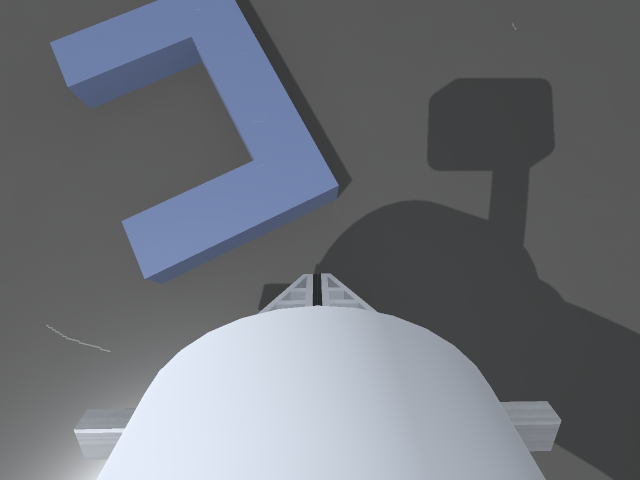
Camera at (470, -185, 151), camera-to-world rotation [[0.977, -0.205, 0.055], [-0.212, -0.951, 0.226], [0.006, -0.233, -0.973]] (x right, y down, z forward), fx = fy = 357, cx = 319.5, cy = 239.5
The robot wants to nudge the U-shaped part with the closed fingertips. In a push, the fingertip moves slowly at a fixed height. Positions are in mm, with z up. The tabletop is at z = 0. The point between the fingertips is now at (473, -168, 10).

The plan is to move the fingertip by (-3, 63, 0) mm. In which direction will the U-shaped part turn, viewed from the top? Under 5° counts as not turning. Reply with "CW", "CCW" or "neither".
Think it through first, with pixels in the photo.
The push goes from (317, 278) to (279, 139).
In the photo, it goes mostly up.
The center of mass is at (210, 113).
The push's line passes right of the center of mass.
Pushing up, right of the center of mass, turns it counterclockwise.
Answer: CCW

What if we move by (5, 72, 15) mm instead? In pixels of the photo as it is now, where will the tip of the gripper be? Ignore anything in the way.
(291, 97)

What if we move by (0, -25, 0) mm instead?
(331, 343)
